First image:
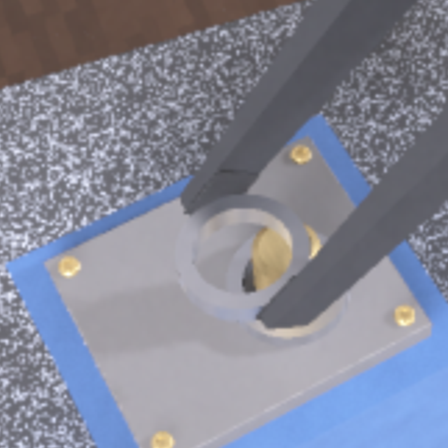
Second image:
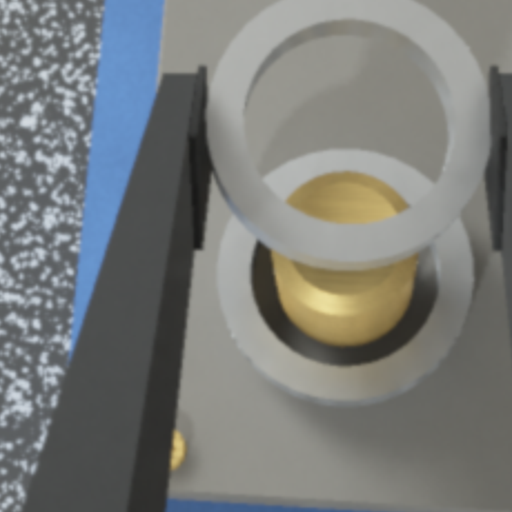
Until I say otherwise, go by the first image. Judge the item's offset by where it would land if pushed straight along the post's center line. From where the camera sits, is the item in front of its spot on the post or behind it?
in front
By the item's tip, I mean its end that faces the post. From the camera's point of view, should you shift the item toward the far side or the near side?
The far side
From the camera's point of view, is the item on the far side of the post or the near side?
The near side
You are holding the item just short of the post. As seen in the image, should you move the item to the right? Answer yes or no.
Yes
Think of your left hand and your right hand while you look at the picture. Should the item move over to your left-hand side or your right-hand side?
It should move over to the right-hand side.
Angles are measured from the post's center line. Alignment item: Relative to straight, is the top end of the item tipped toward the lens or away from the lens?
The top end is tipped 5° away from the lens.
